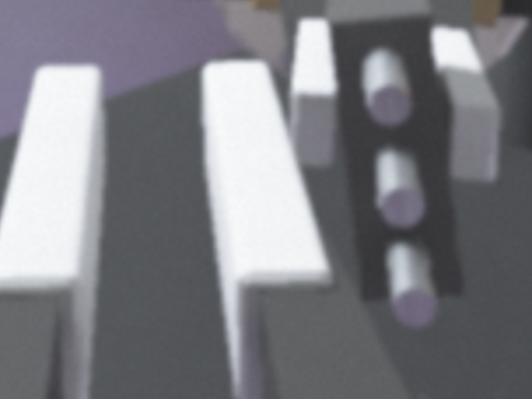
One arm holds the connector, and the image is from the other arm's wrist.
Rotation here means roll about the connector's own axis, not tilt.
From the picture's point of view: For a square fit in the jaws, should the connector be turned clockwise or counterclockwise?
clockwise

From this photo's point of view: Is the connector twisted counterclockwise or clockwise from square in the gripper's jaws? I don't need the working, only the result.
counterclockwise
